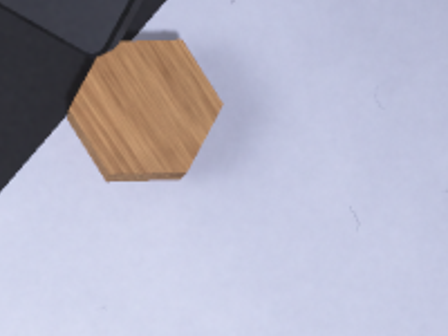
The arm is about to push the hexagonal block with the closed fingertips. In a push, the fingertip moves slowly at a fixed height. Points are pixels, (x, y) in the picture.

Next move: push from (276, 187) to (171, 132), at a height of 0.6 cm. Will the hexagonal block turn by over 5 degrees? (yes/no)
no
